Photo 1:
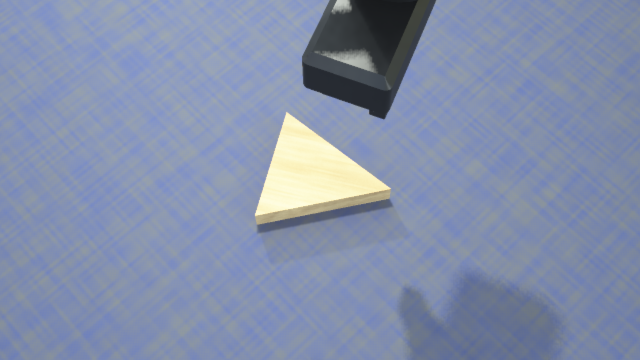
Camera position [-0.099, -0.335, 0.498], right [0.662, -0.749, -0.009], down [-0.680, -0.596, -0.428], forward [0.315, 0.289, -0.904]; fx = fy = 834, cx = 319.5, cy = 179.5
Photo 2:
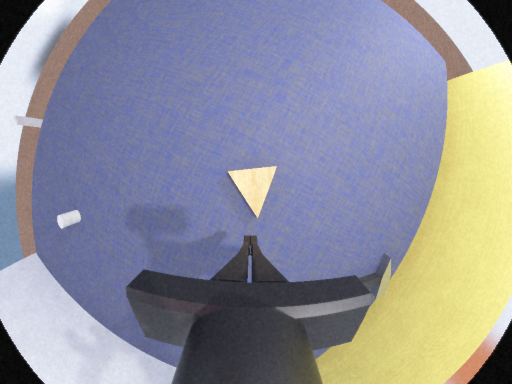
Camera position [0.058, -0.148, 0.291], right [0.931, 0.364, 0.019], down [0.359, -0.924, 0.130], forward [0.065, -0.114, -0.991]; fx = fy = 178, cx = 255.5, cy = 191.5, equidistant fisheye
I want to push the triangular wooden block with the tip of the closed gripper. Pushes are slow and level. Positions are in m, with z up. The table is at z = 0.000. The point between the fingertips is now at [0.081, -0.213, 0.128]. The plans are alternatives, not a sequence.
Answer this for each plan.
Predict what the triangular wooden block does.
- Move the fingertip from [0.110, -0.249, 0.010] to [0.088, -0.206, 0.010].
It slides along with almost no turn.
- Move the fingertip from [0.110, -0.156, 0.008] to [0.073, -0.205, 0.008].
It slides, and turns clockwise by about 30° (seen from above).
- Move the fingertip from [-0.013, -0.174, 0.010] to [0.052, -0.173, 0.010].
It slides, and turns clockwise by about 20° (seen from above).
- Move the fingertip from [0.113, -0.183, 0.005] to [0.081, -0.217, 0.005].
It slides, and turns clockwise by about 20° (seen from above).
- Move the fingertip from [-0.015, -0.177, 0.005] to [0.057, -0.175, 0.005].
It slides, and turns clockwise by about 20° (seen from above).
